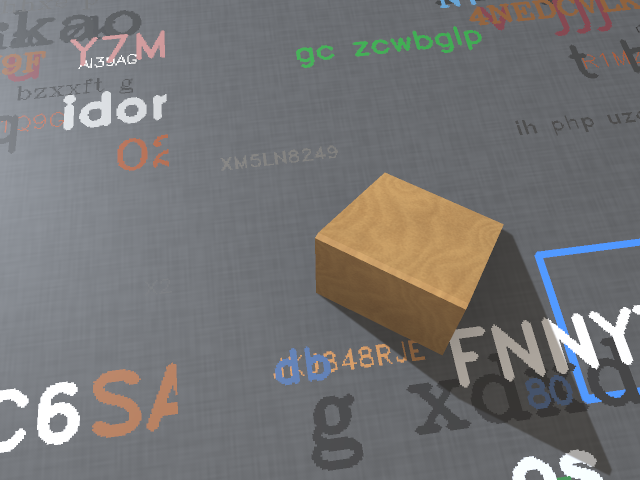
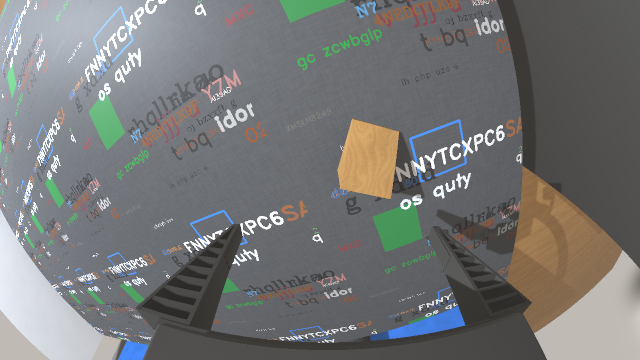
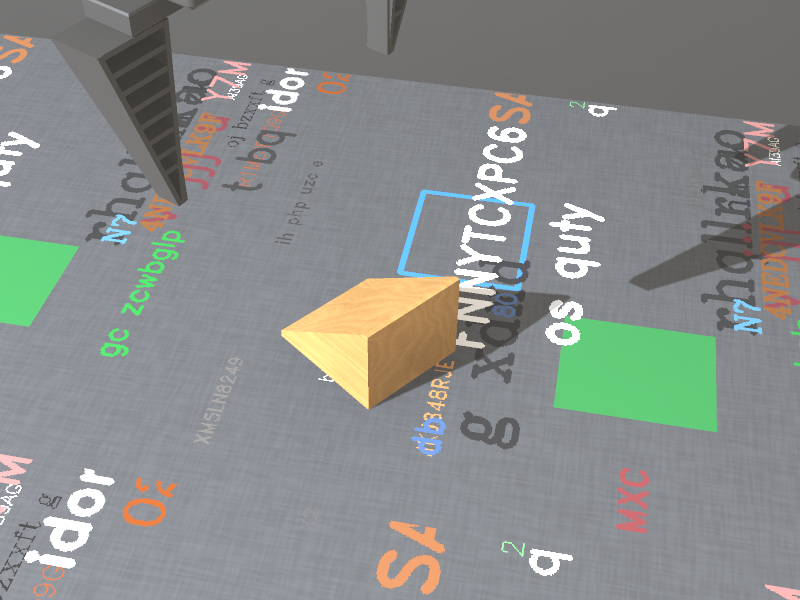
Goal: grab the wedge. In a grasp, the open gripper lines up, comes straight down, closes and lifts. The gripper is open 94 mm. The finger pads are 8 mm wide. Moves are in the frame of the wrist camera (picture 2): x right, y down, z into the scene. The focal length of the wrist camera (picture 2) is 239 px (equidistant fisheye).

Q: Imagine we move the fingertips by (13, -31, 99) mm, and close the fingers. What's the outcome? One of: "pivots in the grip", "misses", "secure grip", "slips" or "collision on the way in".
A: secure grip

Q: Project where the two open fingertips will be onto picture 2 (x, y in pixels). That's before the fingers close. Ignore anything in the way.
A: (290, 173) and (395, 175)
